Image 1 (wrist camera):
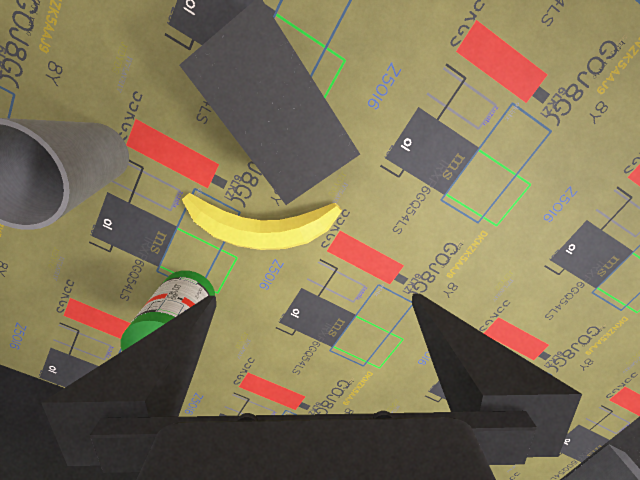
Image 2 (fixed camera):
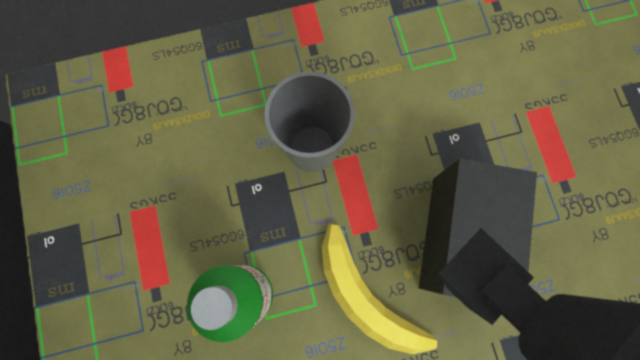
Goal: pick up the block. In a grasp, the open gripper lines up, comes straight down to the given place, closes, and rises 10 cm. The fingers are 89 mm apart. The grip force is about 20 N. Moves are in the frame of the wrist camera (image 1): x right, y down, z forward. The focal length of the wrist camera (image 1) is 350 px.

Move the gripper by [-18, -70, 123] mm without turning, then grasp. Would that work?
No
